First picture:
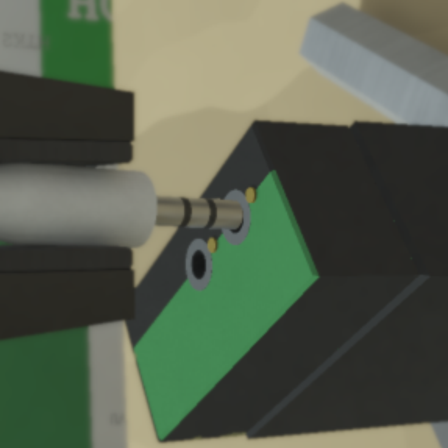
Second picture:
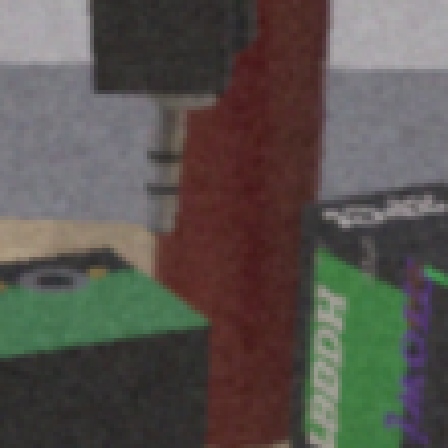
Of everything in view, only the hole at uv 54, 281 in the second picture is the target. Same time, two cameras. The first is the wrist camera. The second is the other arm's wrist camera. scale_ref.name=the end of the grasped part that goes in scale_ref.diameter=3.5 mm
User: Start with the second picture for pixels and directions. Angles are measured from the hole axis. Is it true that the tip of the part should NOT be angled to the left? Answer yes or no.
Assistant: yes

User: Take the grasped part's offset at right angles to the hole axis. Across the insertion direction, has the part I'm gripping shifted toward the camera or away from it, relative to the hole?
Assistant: It has shifted toward the camera.

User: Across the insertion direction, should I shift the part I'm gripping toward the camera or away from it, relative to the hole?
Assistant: I should shift it away from the camera.

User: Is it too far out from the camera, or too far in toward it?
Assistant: Too far in toward the camera, 1.8 mm.

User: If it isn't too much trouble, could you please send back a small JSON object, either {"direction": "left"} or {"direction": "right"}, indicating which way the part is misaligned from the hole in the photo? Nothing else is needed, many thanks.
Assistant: {"direction": "right"}
